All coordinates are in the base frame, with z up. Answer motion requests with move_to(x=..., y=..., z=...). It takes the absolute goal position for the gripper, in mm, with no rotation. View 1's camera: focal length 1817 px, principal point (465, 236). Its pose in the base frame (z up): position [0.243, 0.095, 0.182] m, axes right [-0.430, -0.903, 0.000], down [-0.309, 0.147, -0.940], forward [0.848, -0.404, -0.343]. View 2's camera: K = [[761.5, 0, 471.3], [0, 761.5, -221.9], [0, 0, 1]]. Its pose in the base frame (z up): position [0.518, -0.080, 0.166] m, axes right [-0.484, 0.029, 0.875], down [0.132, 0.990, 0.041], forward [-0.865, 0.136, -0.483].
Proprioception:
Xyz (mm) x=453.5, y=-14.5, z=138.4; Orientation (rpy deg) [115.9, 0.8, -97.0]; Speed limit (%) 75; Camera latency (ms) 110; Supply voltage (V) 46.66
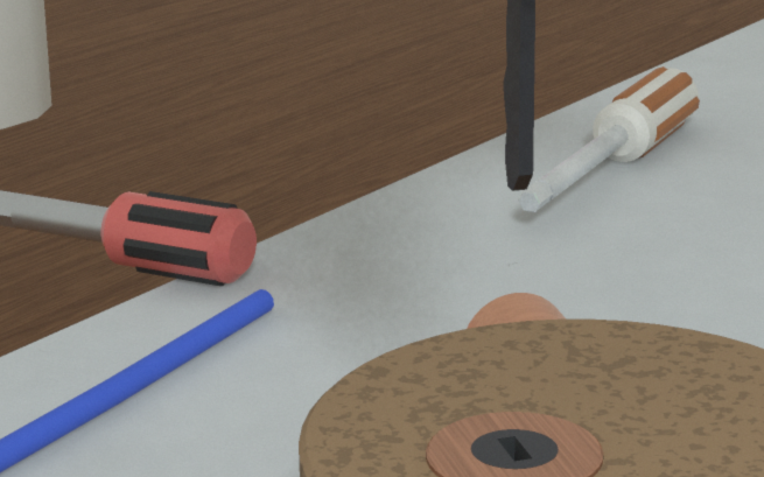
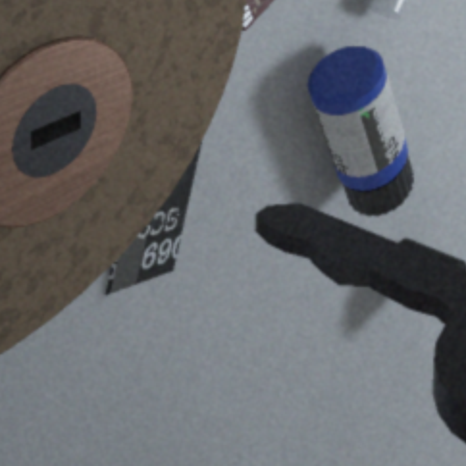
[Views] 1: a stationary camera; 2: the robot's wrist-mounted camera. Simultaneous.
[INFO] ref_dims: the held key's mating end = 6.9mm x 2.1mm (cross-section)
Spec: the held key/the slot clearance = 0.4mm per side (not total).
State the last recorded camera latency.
110 ms
